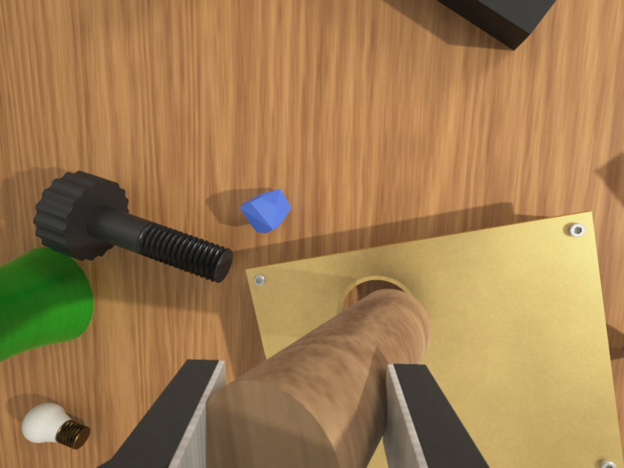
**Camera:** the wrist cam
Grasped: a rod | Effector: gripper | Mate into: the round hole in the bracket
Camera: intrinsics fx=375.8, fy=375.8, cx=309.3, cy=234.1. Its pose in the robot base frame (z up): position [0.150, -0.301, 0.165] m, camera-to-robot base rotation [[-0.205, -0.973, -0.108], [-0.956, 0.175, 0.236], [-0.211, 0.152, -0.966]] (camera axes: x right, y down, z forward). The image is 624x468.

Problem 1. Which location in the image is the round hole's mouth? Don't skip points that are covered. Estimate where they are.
(377,315)
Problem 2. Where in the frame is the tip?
(391,327)
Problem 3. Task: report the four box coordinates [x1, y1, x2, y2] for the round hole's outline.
[341, 280, 414, 349]
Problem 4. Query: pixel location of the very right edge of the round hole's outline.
(414,319)
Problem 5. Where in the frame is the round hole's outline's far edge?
(375,349)
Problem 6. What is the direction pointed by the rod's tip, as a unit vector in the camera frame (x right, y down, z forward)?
[0.44, -0.05, 0.90]
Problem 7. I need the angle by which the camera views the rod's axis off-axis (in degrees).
21
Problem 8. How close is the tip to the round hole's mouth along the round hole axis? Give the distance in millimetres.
13.3 mm
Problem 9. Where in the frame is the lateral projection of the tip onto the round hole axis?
(376,328)
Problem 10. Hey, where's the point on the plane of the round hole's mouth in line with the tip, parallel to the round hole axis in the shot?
(391,314)
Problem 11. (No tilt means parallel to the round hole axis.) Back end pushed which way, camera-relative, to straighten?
Away from the camera.
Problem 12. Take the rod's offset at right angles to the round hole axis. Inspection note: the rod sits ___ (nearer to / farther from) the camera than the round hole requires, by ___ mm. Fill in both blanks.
Nearer to, 1.1 mm
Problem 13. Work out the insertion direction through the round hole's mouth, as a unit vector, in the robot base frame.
[0.00, 0.00, -1.00]
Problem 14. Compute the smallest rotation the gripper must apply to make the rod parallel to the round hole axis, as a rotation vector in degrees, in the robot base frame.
[13, -8, 0]
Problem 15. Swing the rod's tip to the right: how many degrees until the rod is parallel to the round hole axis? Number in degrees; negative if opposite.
-14
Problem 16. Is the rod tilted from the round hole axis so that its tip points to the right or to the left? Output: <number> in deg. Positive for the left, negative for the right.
-14
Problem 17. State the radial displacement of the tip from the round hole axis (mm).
5.5
